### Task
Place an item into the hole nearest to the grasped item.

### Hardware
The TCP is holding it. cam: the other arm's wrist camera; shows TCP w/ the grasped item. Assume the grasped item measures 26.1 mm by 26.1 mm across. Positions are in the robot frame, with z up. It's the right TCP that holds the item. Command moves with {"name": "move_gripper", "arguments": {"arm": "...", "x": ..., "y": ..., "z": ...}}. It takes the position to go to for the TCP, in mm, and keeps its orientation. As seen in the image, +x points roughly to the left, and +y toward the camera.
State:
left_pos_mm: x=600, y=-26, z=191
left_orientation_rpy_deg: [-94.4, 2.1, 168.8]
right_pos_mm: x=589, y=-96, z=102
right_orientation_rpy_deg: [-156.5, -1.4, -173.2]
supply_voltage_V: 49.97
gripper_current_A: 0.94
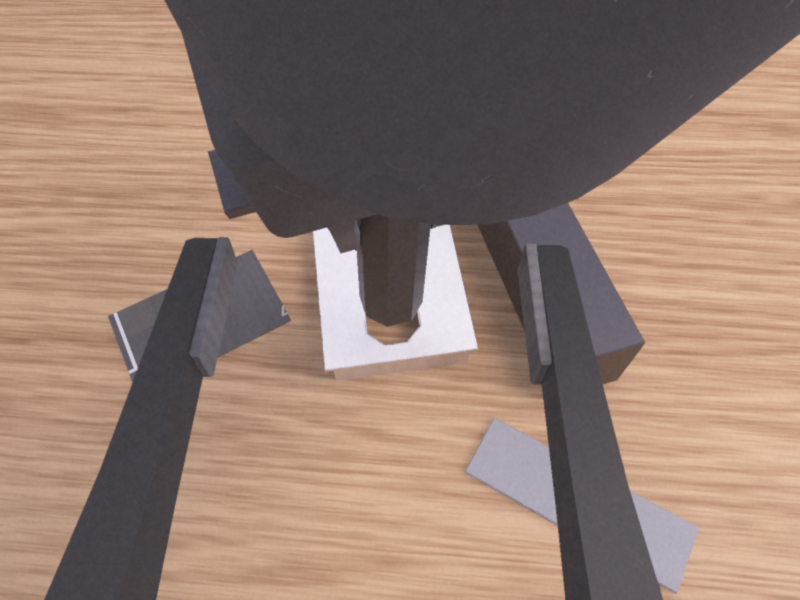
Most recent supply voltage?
49.97 V
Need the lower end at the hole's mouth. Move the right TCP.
{"name": "move_gripper", "arguments": {"arm": "right", "x": 589, "y": -105, "z": 67}}
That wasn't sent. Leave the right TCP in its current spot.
{"name": "move_gripper", "arguments": {"arm": "right", "x": 589, "y": -96, "z": 102}}
